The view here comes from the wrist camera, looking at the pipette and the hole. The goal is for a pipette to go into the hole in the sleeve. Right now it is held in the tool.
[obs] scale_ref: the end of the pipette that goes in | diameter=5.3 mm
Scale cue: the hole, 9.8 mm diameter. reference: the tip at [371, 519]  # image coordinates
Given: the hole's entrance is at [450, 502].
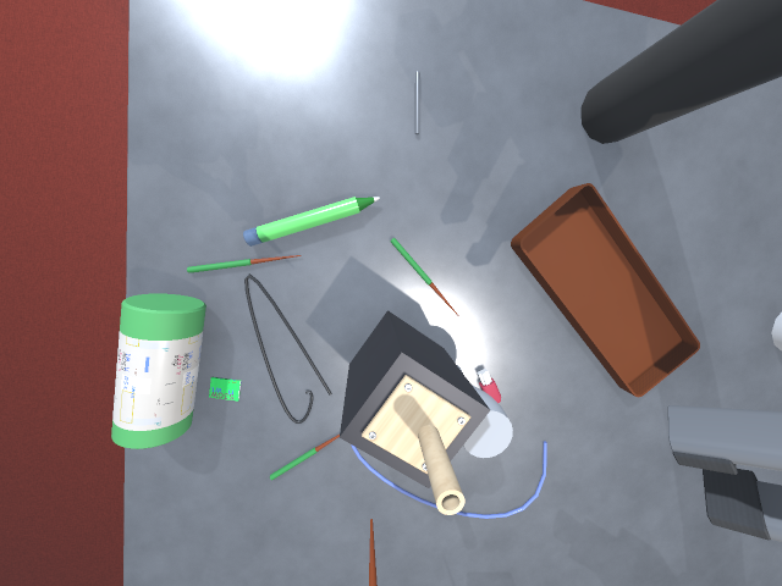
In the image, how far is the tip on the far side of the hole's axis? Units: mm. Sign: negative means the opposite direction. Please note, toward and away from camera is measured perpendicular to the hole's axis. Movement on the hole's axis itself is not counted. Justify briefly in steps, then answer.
Tip at [371, 519], hole at [450, 502]
Gap along the axis ≈ 18.0 mm
Pushed straight in, it lands at [370, 485]
Its miss has a component of 33.6 px toward the camera
Scale that way ≈ 1.66 px/mm
Offset = 33.6 / 1.66 = 20.2 mm
So: -20.2

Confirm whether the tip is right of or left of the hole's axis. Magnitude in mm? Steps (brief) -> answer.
Tip at [371, 519], hole at [450, 502]
Gap along the axis ≈ 18.0 mm
Pushed straight in, it lands at [370, 485]
Its miss has a component of 75.5 px left
Scale that way ≈ 1.94 px/mm
Offset = 75.5 / 1.94 = 38.9 mm
So: left, 38.9 mm
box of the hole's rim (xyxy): [441, 494, 459, 510]
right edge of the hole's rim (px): [459, 500]
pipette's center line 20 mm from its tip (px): [372, 570]
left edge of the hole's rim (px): [441, 504]
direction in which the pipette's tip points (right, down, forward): [-0.07, -0.16, 0.98]
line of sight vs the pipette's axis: 48°
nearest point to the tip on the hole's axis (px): [462, 537]
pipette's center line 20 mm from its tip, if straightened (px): [372, 570]
